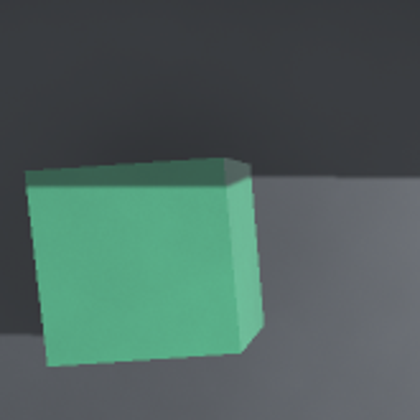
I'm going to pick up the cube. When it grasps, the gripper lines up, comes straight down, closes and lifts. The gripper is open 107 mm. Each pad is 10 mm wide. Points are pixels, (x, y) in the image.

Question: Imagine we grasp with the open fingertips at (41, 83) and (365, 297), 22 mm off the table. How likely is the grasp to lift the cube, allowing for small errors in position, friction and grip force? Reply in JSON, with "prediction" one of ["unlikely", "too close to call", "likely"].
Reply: {"prediction": "unlikely"}
